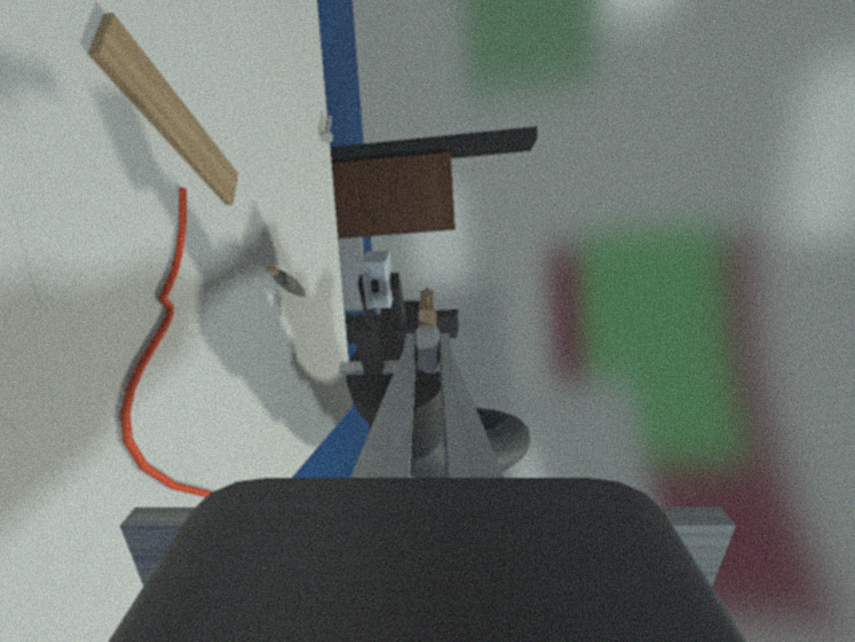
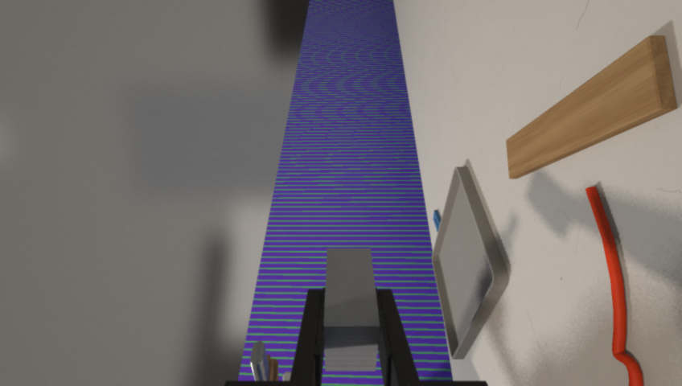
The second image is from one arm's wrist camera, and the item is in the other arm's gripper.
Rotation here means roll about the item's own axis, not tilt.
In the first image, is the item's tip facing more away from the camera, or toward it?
Away
